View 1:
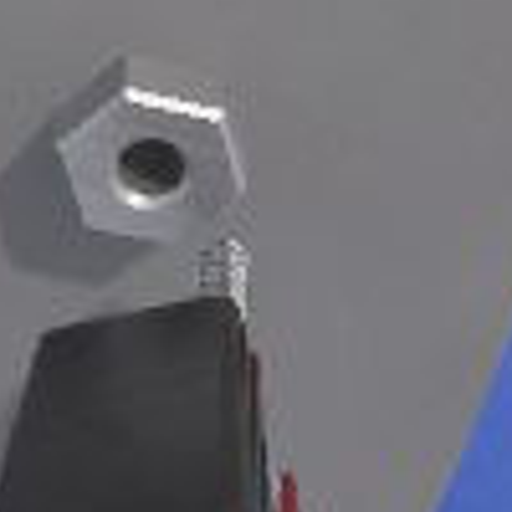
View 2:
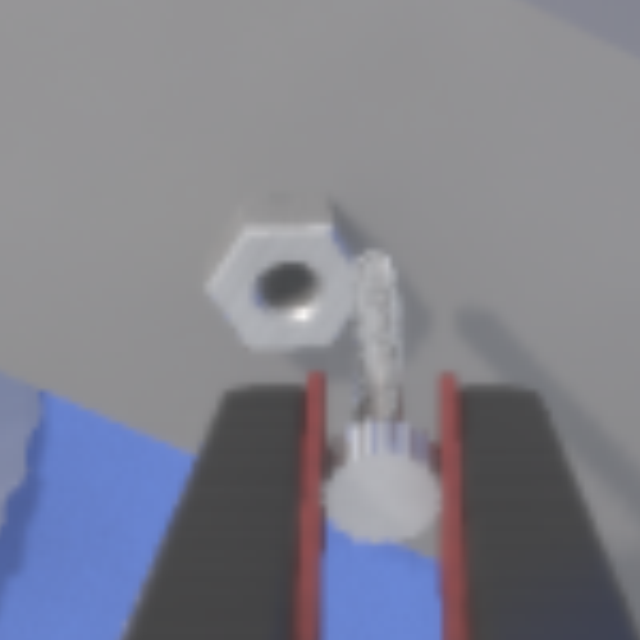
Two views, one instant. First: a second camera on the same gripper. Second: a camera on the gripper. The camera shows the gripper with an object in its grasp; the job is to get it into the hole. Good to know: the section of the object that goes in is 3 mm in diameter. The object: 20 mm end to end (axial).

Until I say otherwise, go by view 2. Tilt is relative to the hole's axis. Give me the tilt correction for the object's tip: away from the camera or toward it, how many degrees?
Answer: Away from the camera, 3.4°
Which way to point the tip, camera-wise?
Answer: Away from the camera.
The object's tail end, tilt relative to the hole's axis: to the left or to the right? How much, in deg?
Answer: left, 1.4°
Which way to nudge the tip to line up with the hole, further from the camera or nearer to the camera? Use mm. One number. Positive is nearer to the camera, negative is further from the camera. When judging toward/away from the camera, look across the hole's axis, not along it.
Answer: -2.7
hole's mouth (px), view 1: (150, 173)
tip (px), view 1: (224, 259)
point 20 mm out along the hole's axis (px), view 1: (149, 432)
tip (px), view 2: (374, 268)
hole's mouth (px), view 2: (289, 291)
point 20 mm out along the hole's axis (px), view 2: (292, 508)
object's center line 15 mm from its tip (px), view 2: (380, 438)
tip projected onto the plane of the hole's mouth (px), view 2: (373, 253)
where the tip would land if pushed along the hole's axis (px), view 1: (224, 240)
